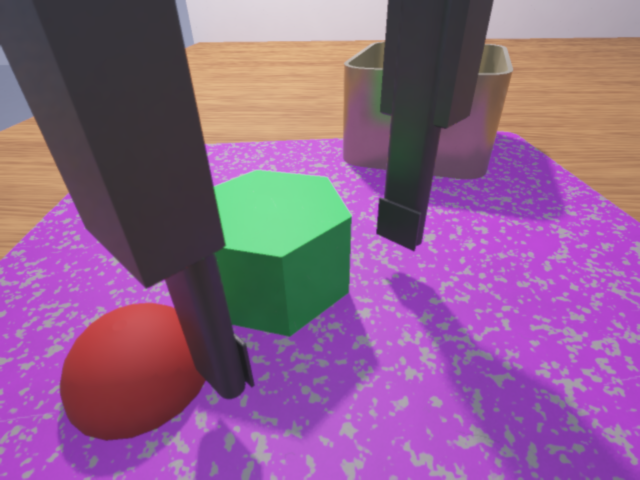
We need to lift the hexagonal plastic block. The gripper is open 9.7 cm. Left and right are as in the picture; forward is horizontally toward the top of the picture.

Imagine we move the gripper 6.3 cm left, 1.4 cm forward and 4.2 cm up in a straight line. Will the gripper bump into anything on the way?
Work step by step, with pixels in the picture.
Path of the gripper's tip: [328, 293] to [166, 193]
Height above the table: 1.7 cm to 5.9 cm
After 2.8 cm, a finger hits the hexagonal plastic block at [330, 183].
Answer: Yes.
